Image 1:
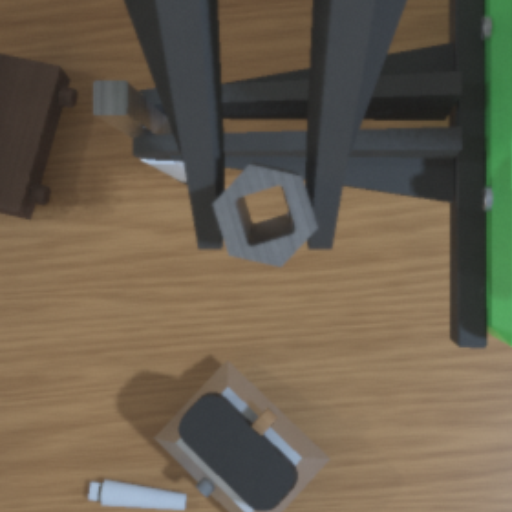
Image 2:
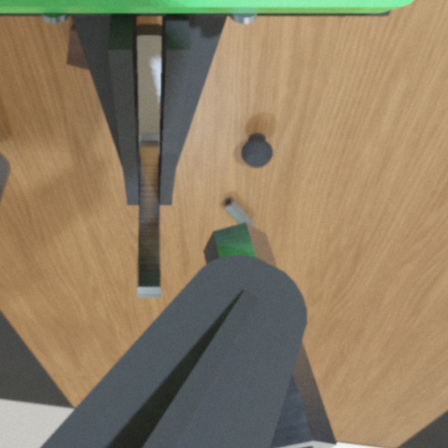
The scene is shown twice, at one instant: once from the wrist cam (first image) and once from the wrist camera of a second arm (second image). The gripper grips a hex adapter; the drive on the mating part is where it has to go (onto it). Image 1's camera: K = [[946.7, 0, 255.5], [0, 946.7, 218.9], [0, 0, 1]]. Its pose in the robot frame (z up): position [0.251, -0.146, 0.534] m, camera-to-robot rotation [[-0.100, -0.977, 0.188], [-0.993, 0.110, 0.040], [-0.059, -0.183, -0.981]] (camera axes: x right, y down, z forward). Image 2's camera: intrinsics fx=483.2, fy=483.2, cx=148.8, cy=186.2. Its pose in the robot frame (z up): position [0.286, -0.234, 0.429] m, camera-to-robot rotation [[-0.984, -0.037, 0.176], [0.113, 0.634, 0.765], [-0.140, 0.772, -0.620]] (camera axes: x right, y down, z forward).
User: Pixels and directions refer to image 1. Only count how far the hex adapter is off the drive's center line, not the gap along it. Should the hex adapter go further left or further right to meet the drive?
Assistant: left

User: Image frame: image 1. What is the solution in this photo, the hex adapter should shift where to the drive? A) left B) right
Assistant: A

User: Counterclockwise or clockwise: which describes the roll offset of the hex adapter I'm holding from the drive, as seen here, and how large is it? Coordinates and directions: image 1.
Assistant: Counterclockwise, 17°.

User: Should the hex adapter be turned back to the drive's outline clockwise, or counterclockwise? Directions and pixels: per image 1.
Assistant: clockwise

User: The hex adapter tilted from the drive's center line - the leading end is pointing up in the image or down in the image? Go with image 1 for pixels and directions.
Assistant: up

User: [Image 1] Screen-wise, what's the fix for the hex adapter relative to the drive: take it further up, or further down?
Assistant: Take it further up on the screen.

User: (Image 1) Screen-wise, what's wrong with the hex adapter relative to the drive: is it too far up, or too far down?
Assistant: It's too far down on the screen.
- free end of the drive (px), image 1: (110, 97)
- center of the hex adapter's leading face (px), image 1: (265, 200)
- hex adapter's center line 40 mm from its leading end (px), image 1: (265, 214)
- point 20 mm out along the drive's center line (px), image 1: (81, 76)
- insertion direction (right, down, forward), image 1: [0.08, 0.04, 1.00]
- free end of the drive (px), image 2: (149, 292)
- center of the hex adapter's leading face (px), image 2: (234, 241)
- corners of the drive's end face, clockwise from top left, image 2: (137, 287), (161, 287), (160, 297), (137, 297)
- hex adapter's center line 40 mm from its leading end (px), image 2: (288, 436)
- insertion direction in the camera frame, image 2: [0.00, -0.79, 0.61]
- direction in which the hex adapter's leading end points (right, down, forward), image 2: [-0.11, -0.74, 0.66]
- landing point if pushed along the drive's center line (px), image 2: (233, 236)
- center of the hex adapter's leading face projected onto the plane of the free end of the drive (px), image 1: (265, 200)
